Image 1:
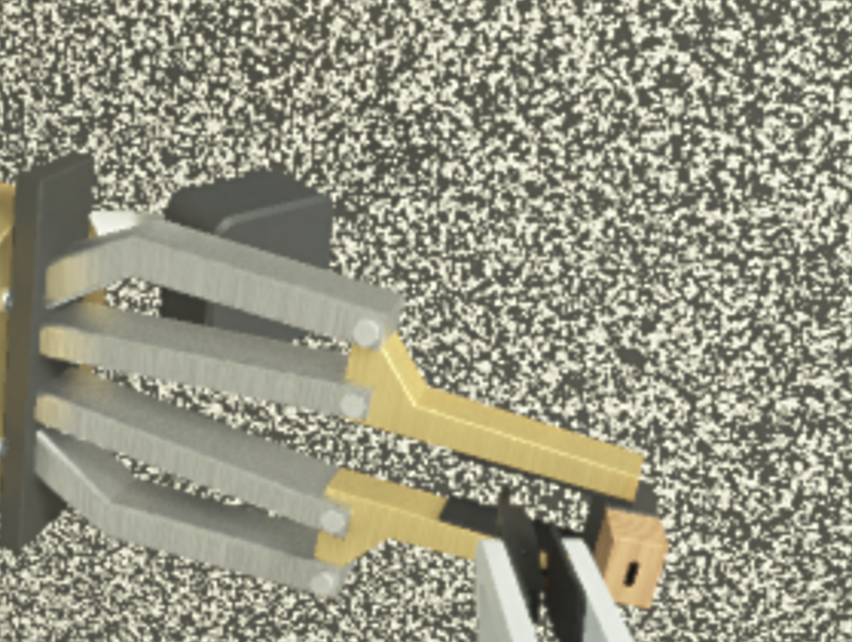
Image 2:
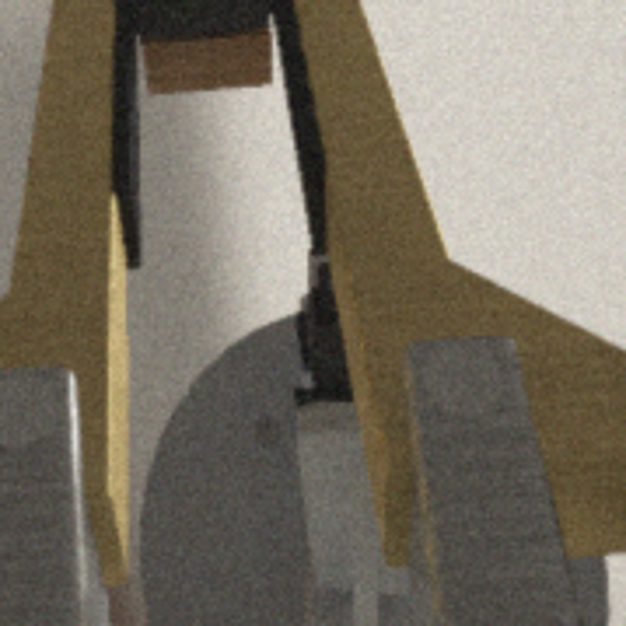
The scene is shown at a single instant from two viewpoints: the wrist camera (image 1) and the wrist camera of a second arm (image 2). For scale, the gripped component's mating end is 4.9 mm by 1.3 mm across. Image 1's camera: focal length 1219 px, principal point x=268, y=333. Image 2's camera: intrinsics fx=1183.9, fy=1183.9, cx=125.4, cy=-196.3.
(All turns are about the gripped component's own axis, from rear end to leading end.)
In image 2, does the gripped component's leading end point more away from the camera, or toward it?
toward
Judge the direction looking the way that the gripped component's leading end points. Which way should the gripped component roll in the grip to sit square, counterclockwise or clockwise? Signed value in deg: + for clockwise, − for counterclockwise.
-5
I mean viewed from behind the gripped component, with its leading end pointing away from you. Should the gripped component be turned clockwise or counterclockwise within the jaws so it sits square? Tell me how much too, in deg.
5° counterclockwise
